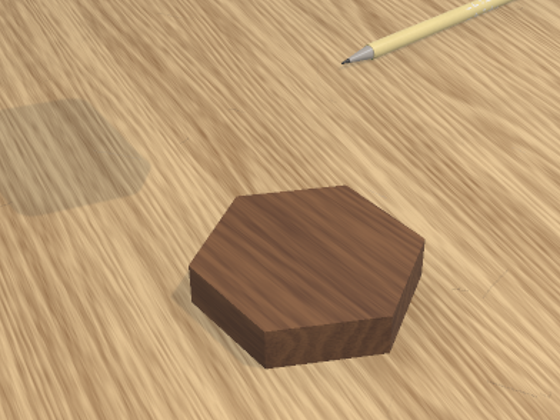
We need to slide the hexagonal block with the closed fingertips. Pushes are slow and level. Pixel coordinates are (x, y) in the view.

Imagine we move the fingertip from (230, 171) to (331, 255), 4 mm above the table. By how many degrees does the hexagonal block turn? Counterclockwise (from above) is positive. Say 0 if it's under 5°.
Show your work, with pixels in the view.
In the view, it goes mostly right.
The center of mass is at (308, 270). Projected to the push's height, it's at (308, 278).
The push's line passes above the center of mass.
Pushing right, above the center of mass, turns it clockwise.
Answer: -17
